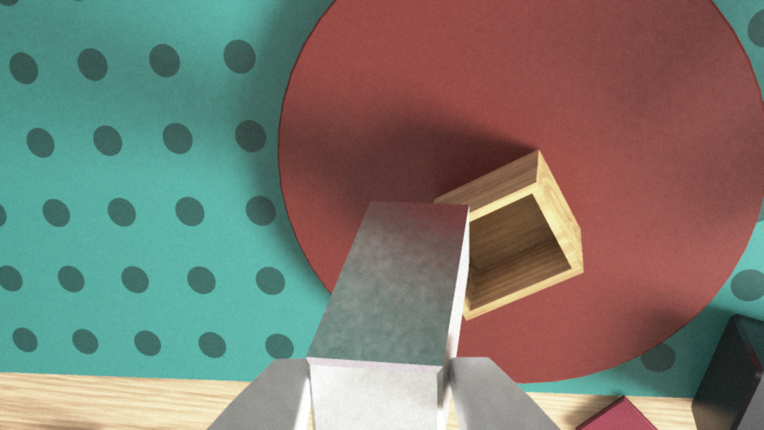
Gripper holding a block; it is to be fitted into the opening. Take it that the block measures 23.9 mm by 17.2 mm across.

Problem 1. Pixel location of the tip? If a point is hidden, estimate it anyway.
(420, 232)

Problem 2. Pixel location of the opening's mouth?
(499, 254)

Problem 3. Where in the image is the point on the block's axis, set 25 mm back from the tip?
(406, 285)

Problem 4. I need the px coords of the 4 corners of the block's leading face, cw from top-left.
(374, 203), (465, 206), (465, 262), (377, 258)

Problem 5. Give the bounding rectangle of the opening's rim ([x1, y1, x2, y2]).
[429, 193, 572, 311]

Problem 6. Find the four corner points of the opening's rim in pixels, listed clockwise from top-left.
(429, 240), (532, 193), (572, 268), (469, 311)

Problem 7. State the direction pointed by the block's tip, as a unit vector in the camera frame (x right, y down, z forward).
[0.17, -0.44, 0.88]

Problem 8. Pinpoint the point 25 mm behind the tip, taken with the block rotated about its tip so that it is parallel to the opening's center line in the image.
(402, 273)

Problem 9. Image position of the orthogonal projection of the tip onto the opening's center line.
(498, 260)

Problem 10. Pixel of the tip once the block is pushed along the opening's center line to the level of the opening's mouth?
(422, 227)

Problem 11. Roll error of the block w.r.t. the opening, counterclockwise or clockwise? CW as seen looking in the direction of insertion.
Clockwise

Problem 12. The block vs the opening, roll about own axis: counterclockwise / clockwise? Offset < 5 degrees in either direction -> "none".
Clockwise

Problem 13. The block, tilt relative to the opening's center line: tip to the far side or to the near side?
Near side

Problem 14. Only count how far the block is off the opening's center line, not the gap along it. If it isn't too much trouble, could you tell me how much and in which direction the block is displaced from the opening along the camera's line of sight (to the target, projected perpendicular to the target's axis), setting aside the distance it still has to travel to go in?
1 mm toward the camera

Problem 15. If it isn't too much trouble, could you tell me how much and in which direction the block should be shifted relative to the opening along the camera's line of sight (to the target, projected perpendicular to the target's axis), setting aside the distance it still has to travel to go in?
1 mm away from the camera

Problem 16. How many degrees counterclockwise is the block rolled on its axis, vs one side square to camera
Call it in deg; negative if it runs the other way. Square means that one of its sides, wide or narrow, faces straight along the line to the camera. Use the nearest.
14
